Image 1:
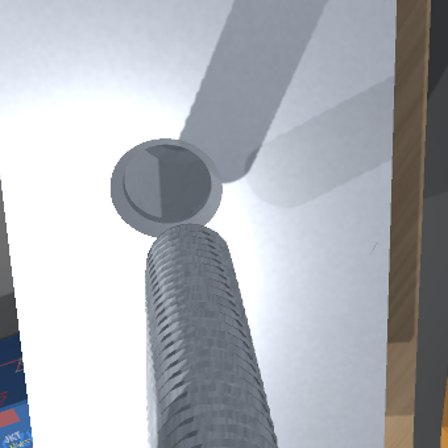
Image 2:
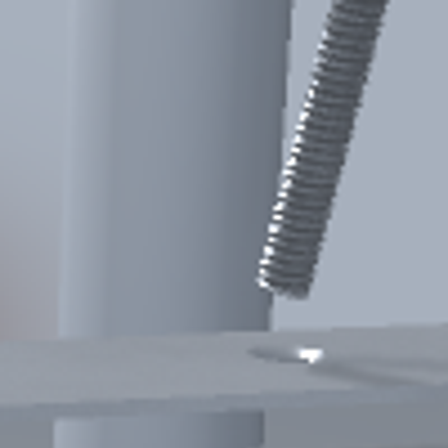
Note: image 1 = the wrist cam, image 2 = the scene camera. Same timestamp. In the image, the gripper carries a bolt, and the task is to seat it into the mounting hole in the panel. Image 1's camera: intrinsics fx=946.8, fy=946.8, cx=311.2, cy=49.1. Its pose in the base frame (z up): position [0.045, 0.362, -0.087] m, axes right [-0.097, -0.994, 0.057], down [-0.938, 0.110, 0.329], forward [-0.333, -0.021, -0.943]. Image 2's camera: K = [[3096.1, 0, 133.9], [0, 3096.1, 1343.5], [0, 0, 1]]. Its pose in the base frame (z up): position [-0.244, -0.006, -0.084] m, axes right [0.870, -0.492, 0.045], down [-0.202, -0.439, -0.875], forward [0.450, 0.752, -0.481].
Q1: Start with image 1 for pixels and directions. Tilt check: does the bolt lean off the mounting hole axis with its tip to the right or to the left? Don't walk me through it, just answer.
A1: Left

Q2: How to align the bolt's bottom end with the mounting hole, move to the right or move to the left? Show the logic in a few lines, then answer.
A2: Tip at x=188, y=262, mounting hole at x=166, y=189
Gap along the axis ≈ 9.3 mm
Pushed straight in, it lands at x=194, y=212
Its miss has a component of 31.1 px to the right
Scale that way ≈ 10.0 px/mm
Offset = 31.1 / 10.0 = 3.1 mm
So: Left

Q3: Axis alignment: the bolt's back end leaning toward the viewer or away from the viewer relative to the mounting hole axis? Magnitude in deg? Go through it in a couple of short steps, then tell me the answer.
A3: Tip at x=188, y=262
20 mm back along its center line: x=202, y=369
If it were straight, that would be at x=169, y=412
The difference has a component of 42.8 px toward the viewer
At about 11.59 px/mm, that's 42.8 / 11.59 = 3.7 mm
Its back end leans asin(3.7 / 20) = 11° that way, so its tip points away from the viewer
So: Toward, 11°

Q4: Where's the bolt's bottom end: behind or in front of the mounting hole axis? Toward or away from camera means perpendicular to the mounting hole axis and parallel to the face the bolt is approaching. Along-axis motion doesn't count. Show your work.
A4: Image 1: tip at x=188, y=262, mounting hole at x=166, y=189
Image 2: tip at x=282, y=290, mounting hole at x=286, y=354
Let g be the gap along the axis, d the offset away from image 1's camera, and s the offset to the right in image 1
s ≈ 3.1 mm
In image 1 it looks 6.2 mm out along the axis: 0.47 g + 0.88 d - 0.03 s = 6.2
In image 2 it looks 8.5 mm out along the axis: 0.98 g - 0.05 d - 0.18 s = 8.5
Solving: g = 9.4 mm, d = 2.2 mm
So: Behind

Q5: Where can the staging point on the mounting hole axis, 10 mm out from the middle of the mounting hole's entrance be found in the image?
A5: x=156, y=241

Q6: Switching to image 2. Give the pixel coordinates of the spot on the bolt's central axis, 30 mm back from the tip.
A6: x=342, y=68

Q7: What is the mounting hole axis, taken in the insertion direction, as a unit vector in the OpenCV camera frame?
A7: [-0.05, 0.88, 0.48]

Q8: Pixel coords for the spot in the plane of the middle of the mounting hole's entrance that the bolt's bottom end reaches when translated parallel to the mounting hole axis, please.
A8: x=277, y=358

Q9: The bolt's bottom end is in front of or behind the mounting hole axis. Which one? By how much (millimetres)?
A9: In front, 3.6 mm

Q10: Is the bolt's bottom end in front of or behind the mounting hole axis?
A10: In front

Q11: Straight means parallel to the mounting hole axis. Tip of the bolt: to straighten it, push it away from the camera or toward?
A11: Toward

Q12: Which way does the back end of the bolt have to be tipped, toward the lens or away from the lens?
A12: Away from the lens
